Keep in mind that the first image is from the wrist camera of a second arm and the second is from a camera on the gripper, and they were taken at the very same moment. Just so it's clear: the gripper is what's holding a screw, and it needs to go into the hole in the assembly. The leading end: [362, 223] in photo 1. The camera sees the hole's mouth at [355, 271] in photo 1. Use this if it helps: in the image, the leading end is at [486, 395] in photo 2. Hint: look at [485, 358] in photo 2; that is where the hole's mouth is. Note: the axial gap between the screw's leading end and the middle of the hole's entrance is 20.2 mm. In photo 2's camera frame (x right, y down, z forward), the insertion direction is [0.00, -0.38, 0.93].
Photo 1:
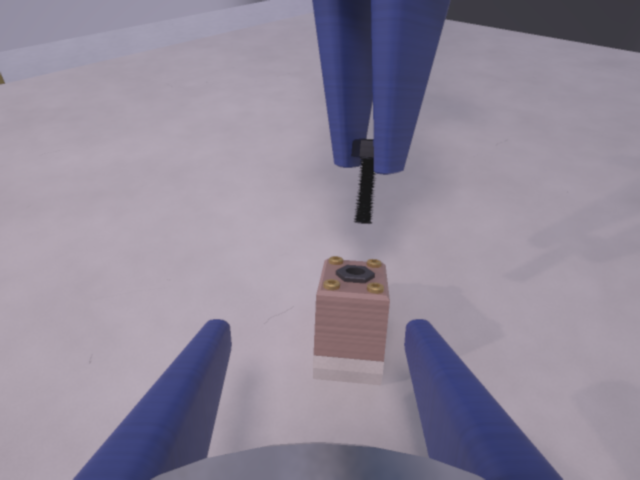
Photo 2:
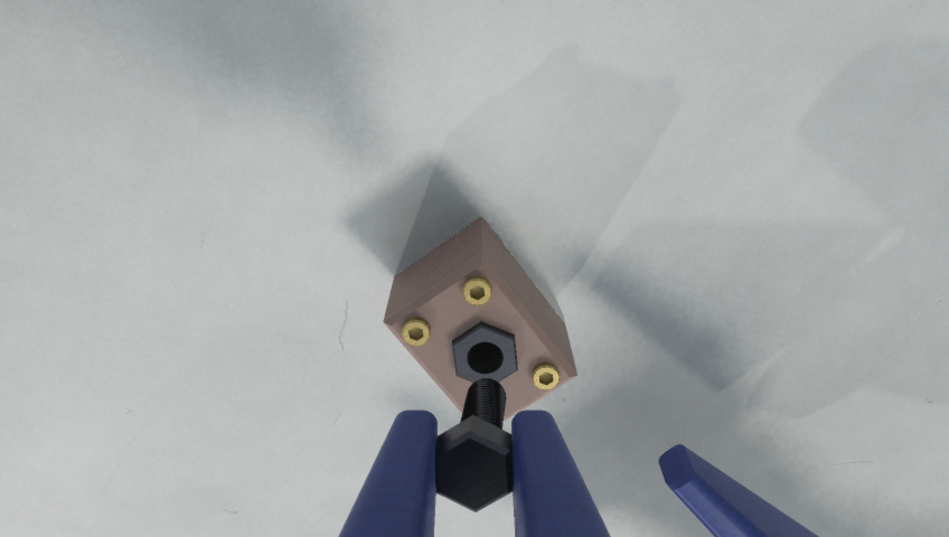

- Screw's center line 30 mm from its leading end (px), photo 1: [370, 147]
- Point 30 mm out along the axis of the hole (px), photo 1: [360, 200]
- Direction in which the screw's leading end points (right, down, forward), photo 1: [-0.08, 0.99, 0.14]
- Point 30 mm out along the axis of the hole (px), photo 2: [487, 434]
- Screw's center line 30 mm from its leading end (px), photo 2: [473, 466]
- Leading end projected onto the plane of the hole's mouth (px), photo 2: [485, 347]
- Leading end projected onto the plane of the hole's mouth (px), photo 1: [359, 269]
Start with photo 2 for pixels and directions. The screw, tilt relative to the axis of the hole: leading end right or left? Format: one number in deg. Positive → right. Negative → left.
5
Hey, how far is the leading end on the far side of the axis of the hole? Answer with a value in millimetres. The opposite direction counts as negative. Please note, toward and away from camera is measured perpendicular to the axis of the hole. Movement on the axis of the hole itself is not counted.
-2.6
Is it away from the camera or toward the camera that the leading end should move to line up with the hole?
Away
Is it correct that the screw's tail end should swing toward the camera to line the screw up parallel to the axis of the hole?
No
